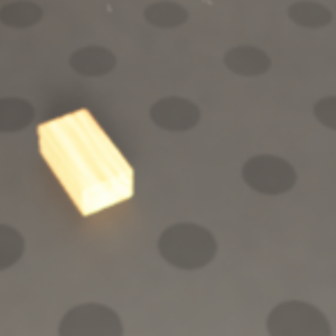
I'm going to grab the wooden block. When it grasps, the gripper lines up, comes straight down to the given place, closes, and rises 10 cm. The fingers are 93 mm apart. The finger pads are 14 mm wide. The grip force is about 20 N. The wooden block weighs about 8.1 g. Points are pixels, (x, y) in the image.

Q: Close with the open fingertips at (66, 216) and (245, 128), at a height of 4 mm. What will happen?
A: It slips out as the fingers close.
